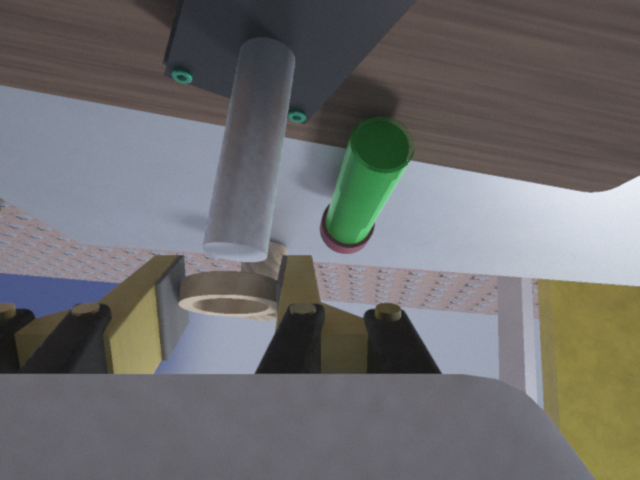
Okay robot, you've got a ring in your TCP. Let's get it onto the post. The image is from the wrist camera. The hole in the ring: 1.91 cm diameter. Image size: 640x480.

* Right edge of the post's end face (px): [266, 257]
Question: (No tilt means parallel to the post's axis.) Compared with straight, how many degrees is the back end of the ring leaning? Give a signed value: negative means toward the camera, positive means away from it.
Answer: -3.0°
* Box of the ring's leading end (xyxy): [181, 270, 282, 296]
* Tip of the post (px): [234, 252]
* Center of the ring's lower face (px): [232, 284]
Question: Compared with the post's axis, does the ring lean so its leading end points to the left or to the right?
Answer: Left
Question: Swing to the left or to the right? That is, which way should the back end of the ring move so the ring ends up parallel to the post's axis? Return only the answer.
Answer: Left
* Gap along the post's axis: 8.5 mm
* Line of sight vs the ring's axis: 75.5°
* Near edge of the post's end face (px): [236, 243]
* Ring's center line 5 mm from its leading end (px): [231, 303]
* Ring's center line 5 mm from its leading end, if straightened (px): [229, 303]
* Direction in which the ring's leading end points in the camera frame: [0.00, -0.93, 0.36]
